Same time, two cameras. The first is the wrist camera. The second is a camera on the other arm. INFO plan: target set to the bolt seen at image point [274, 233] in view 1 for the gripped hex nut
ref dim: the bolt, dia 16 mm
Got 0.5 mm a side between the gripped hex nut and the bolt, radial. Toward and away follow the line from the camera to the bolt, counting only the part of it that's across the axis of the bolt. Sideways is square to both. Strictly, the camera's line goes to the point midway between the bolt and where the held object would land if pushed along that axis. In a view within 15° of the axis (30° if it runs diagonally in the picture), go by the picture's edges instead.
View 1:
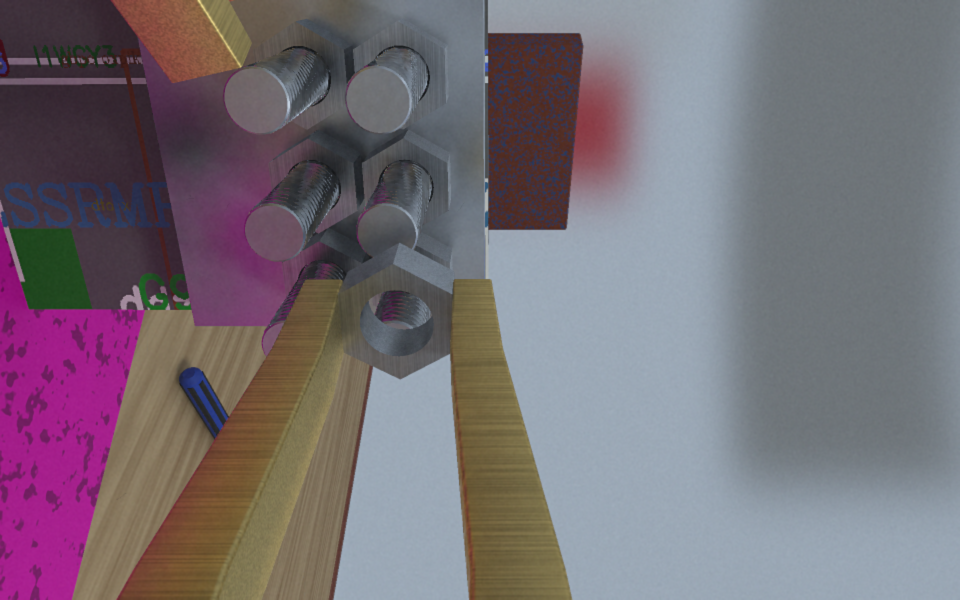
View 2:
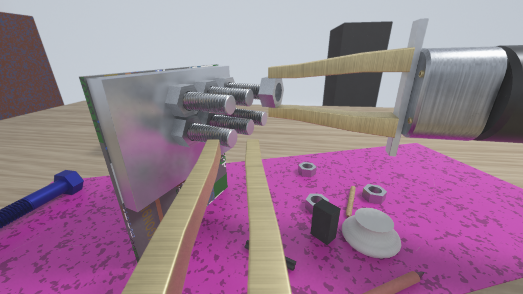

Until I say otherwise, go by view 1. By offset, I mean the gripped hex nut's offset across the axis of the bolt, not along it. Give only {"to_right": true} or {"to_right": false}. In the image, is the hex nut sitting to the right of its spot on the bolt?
{"to_right": true}
